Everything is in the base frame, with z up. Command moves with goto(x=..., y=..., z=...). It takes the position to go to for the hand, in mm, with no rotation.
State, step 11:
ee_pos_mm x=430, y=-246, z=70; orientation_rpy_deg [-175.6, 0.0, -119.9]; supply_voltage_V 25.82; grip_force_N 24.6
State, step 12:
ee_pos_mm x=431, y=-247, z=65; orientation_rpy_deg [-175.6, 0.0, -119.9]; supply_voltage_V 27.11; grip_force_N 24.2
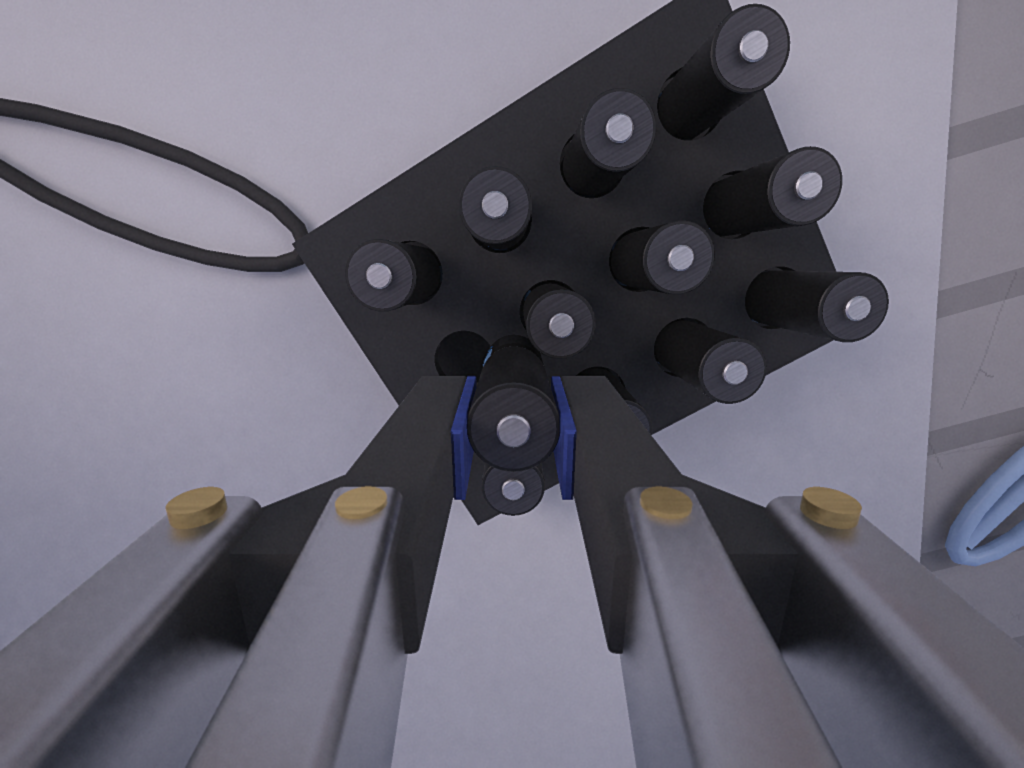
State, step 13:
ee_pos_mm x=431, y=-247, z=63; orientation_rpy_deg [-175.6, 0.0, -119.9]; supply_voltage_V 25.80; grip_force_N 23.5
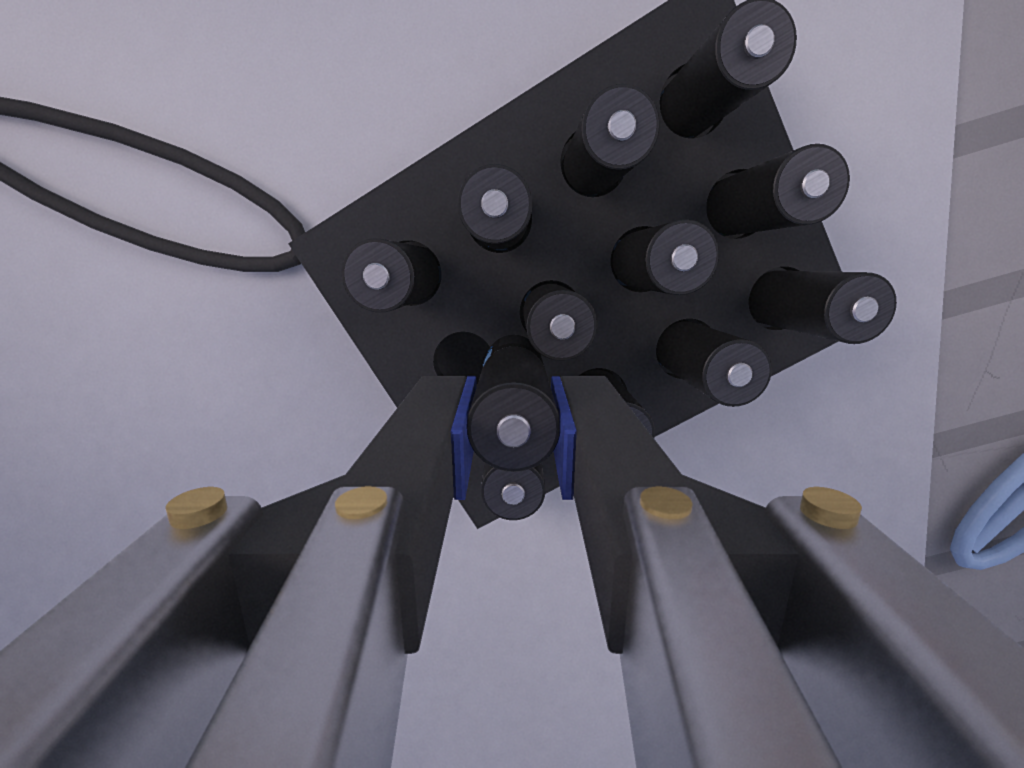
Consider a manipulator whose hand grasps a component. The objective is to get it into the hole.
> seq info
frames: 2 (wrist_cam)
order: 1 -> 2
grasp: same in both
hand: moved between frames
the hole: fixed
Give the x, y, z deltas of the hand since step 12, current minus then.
x=0, y=0, z=-2
